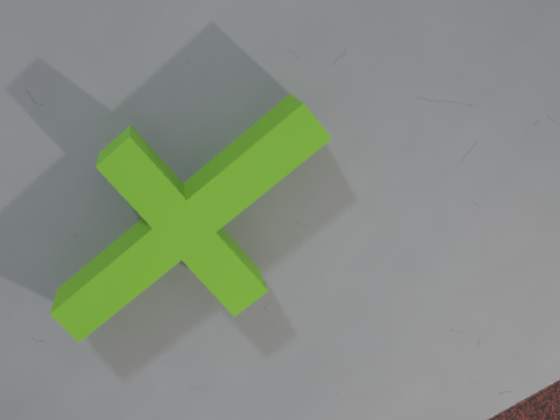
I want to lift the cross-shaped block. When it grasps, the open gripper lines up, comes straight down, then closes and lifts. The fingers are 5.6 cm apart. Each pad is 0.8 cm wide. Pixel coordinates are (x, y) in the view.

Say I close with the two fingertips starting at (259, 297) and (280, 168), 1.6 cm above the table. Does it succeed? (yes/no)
no
